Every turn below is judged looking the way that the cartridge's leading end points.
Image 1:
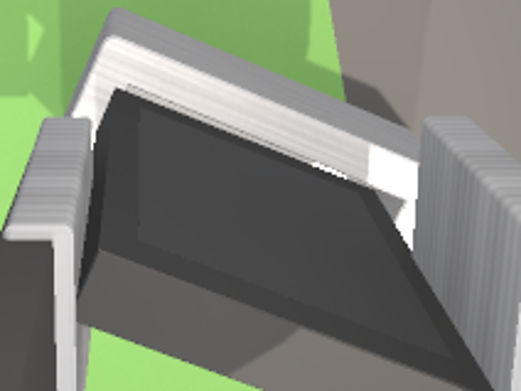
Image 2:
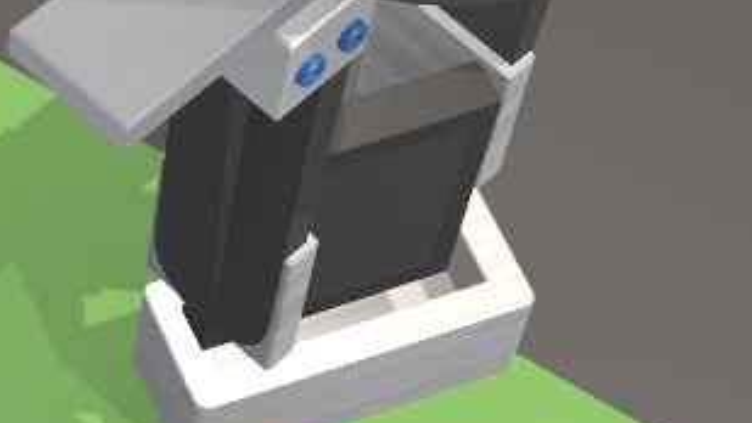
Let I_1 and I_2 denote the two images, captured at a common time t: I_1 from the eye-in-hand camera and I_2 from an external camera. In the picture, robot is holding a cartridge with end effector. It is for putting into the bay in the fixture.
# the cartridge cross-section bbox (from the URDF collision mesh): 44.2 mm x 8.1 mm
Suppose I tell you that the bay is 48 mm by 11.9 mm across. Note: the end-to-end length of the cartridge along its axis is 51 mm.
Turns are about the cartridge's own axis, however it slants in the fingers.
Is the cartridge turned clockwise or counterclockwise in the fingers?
clockwise
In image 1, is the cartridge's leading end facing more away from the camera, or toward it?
away
